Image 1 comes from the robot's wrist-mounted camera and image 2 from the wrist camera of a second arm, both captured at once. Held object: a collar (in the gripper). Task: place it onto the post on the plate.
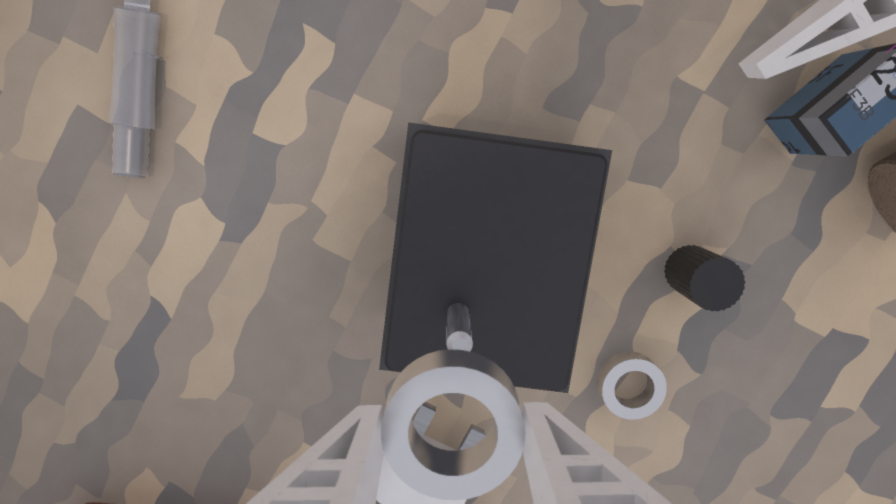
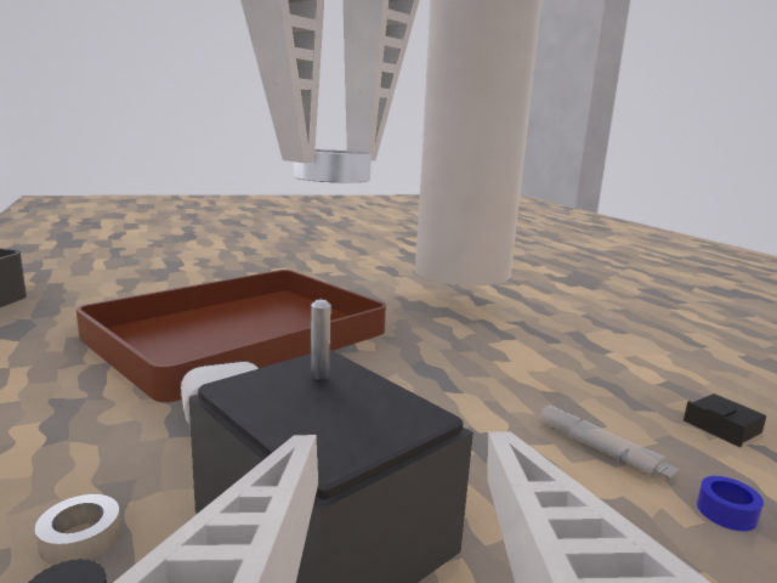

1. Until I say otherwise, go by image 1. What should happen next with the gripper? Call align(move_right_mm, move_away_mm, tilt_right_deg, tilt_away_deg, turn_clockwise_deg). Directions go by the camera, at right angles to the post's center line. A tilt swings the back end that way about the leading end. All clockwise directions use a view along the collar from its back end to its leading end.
align(2.1, 2.2, 0, 0, 0)
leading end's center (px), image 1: (452, 412)
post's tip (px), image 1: (459, 345)
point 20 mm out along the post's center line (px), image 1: (461, 375)
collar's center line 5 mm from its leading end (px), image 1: (452, 424)
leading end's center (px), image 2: (332, 178)
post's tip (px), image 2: (321, 301)
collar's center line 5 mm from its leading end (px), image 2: (332, 163)
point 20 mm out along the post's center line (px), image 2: (321, 246)
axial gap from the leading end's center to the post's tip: 43.1 mm
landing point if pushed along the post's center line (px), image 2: (329, 301)
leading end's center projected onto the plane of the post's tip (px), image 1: (451, 337)
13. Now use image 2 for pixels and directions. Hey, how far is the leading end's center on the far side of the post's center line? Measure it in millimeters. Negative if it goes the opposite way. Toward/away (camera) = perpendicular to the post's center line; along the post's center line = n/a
0.0
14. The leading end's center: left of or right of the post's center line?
right
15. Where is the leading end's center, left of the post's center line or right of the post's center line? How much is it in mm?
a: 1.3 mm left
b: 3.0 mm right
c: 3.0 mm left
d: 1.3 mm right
b
